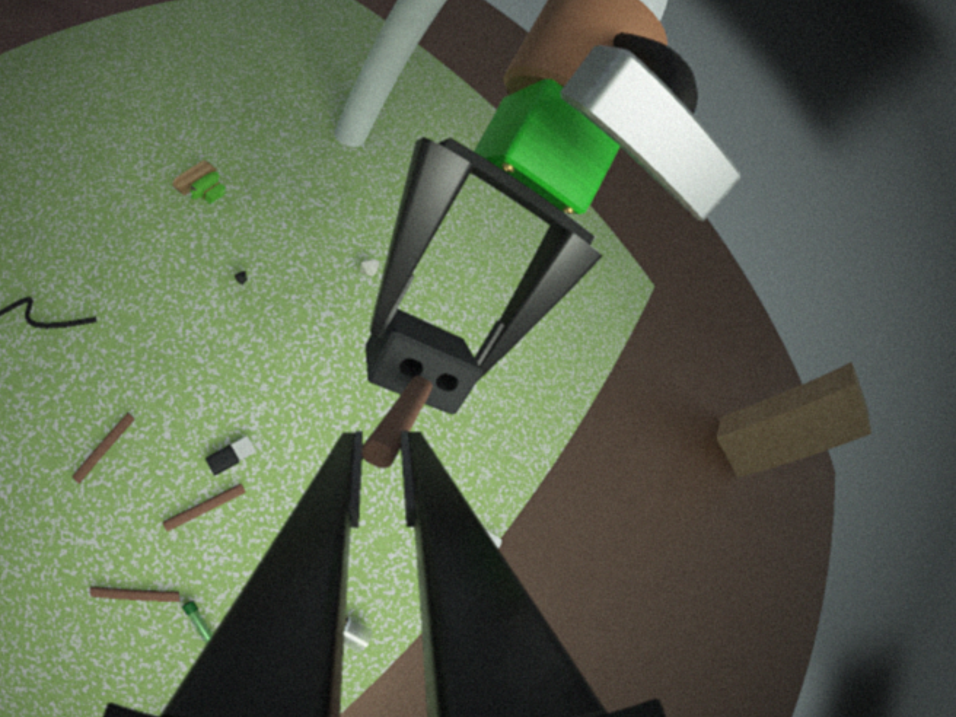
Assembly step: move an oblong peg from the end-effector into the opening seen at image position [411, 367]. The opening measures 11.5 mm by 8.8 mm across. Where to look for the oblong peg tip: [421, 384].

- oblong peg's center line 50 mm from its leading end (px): [399, 419]
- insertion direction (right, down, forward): [-0.05, -0.44, 0.89]
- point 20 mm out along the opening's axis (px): [417, 390]
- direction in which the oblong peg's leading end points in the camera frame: [0.25, -0.18, 0.95]
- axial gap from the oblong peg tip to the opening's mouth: 3 mm
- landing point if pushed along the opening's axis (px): [420, 381]
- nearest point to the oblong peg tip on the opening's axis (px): [412, 370]
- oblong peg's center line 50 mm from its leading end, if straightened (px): [441, 453]

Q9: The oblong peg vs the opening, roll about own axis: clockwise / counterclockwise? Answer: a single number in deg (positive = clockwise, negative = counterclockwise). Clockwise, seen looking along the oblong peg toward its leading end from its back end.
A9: -5

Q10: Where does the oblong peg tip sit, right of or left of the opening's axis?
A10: right

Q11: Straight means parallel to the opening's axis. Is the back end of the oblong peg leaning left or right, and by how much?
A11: Left, 12°

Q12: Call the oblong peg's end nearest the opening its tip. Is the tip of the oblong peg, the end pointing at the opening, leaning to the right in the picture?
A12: Yes

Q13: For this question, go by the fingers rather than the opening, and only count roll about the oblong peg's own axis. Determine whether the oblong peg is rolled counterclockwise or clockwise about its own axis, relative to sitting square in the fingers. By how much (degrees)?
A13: clockwise, 23°

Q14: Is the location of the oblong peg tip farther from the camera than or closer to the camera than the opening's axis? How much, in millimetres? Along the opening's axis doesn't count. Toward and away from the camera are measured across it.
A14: farther, 8 mm

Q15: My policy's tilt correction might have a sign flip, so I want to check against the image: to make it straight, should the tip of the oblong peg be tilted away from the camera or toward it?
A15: The tip should be tilted toward the camera.
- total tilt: 23°
